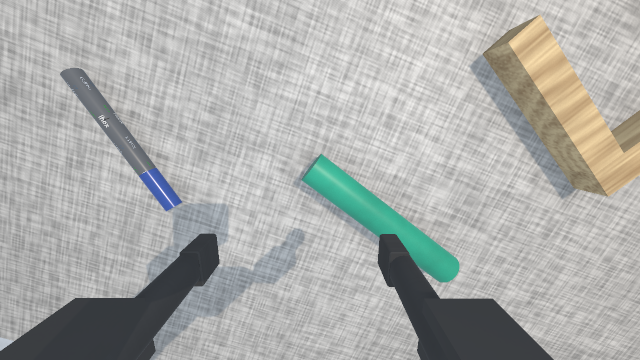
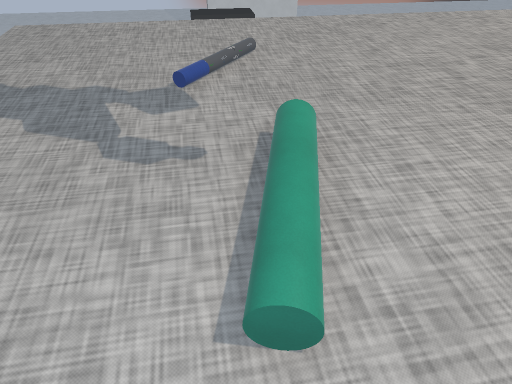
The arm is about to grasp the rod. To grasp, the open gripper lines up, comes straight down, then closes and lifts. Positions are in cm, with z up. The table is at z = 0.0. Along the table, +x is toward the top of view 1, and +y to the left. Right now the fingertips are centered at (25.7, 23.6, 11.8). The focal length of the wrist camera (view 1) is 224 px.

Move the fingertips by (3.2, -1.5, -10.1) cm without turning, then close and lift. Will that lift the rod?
No

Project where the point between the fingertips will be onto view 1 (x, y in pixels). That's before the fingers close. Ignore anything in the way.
(324, 157)

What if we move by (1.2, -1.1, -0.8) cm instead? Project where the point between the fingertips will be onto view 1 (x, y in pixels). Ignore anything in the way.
(319, 220)
